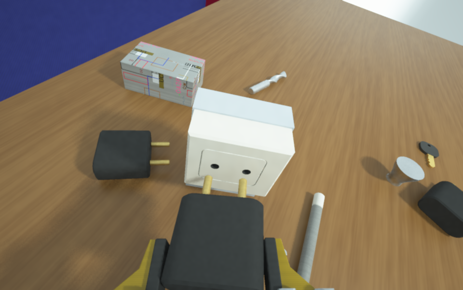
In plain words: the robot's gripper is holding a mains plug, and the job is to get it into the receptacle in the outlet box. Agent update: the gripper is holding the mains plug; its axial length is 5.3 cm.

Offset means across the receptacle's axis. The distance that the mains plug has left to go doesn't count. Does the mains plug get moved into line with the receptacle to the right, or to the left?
right

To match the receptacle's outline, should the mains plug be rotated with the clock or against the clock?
with

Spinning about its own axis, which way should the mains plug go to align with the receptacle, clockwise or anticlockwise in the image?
It should go clockwise.

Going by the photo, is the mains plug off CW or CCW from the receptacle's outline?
It's off 10° CCW.

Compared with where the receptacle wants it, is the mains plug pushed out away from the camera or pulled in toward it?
Pulled in

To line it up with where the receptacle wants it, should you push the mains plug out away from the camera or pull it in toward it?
Push out
